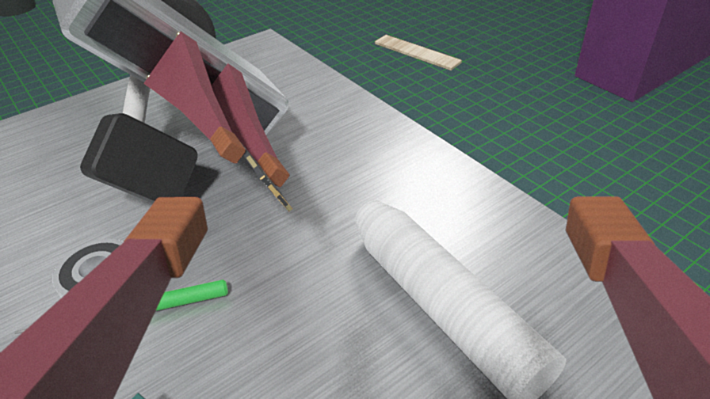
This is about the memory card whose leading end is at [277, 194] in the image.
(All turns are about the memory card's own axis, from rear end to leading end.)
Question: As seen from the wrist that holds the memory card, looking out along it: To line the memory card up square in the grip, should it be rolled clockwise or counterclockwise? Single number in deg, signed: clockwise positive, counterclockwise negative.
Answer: 18
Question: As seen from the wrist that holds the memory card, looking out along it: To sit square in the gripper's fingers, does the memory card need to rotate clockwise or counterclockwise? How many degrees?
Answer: clockwise, 18 deg
